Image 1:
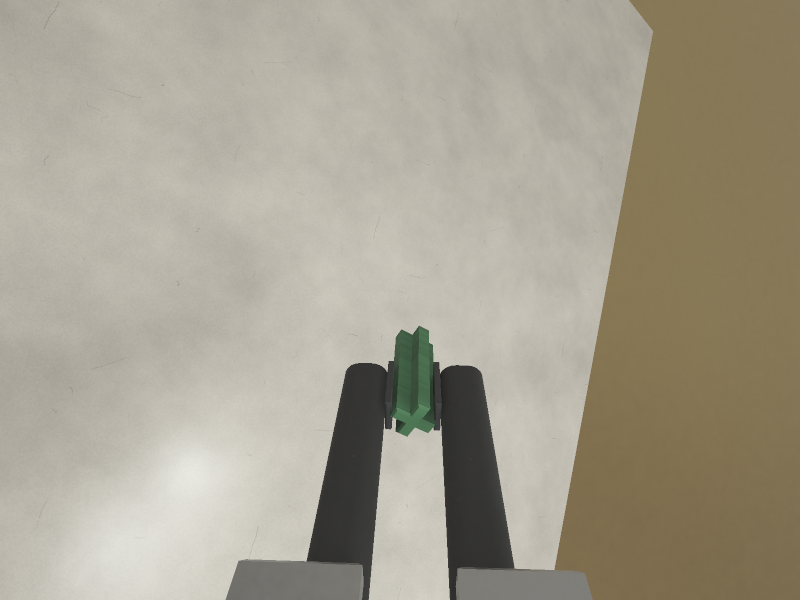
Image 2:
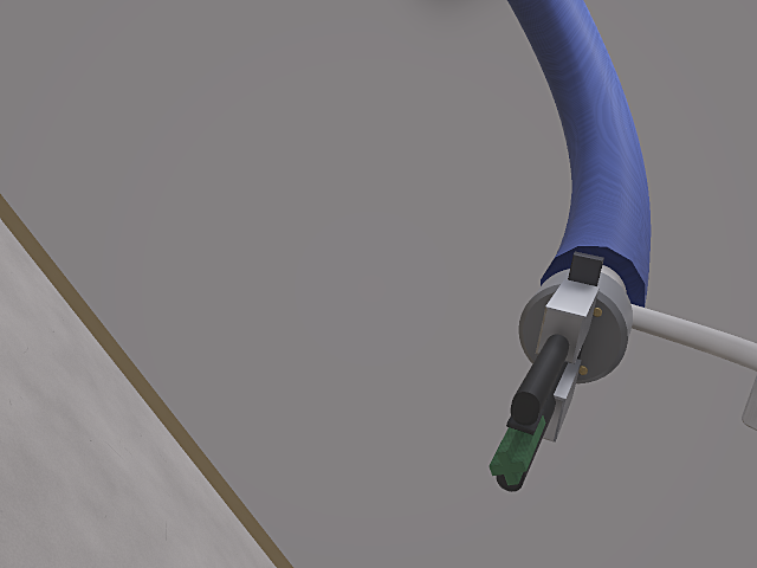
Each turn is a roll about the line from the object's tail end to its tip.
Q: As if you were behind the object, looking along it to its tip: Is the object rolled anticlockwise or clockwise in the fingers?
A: Clockwise
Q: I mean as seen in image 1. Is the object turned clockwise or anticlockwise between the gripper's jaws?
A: Clockwise
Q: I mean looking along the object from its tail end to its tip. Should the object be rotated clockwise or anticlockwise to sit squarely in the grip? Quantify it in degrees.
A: 30° anticlockwise
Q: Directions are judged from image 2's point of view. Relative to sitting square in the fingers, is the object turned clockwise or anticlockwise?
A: Anticlockwise
